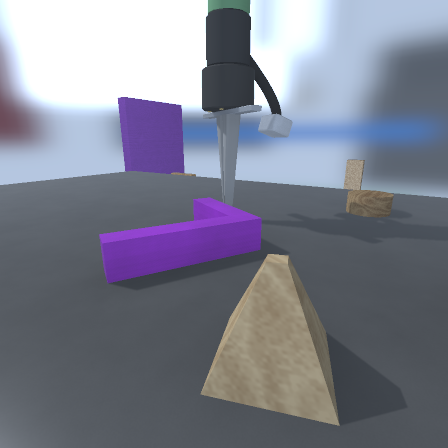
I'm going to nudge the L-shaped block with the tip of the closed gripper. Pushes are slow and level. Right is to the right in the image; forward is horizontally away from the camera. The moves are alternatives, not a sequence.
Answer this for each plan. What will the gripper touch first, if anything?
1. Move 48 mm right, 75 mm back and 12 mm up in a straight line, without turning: Nothing
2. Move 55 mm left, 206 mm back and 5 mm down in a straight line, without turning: The L-shaped block
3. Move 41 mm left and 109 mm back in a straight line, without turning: The L-shaped block
